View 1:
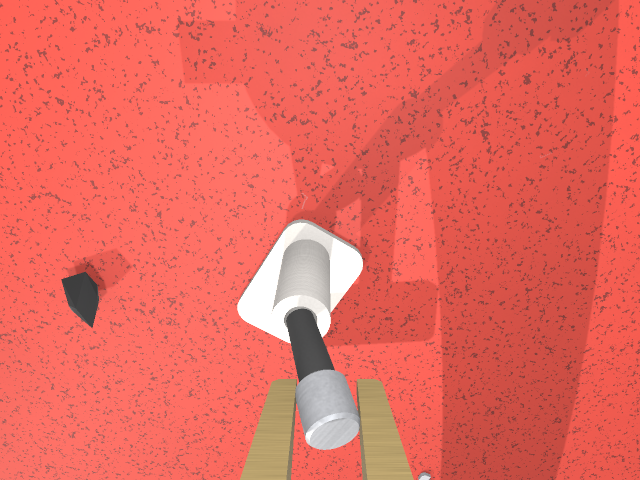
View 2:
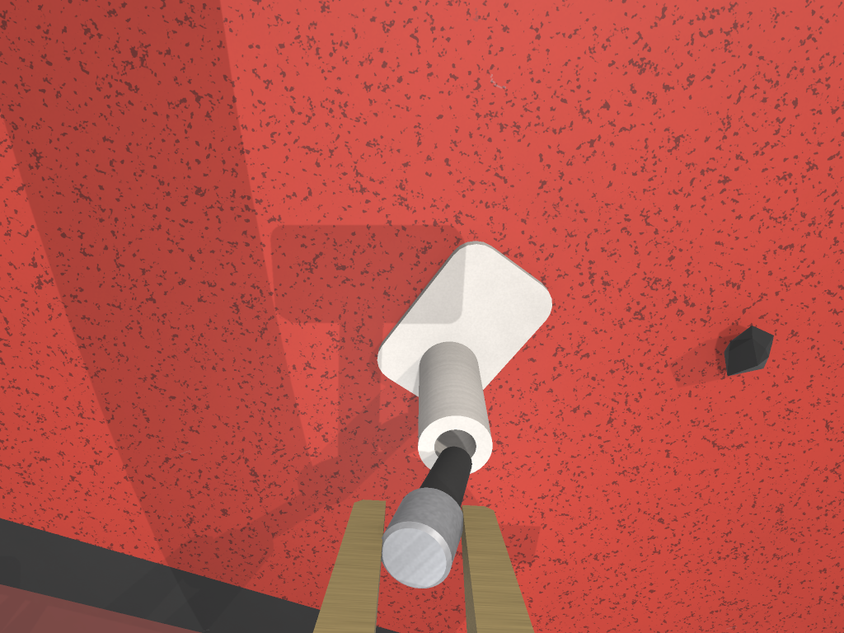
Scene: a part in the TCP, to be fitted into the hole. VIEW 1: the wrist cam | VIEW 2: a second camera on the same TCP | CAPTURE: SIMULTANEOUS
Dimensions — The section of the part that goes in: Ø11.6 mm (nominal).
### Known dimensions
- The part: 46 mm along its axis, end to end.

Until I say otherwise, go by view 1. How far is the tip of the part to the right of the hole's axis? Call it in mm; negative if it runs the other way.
-0.4
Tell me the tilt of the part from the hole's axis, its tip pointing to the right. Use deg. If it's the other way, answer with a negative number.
-16
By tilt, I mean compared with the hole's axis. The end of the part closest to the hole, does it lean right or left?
It leans left.
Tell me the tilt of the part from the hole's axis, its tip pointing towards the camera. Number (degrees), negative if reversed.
+9
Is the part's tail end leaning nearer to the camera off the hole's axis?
no
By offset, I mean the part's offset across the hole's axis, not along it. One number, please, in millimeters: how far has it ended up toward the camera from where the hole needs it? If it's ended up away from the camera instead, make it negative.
+3.0 mm
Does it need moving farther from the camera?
Yes.
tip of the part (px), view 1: (299, 318)
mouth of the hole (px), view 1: (300, 320)
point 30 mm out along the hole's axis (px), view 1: (295, 377)
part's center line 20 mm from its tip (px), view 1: (312, 362)
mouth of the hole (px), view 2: (455, 447)
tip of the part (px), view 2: (455, 462)
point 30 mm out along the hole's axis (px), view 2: (461, 522)
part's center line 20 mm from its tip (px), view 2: (440, 497)
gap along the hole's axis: 3.2 mm
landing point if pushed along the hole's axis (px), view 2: (454, 455)
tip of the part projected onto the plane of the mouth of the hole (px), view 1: (300, 313)
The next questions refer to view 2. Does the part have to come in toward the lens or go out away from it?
in
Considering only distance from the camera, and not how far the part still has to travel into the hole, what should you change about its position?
Move it closer to the camera
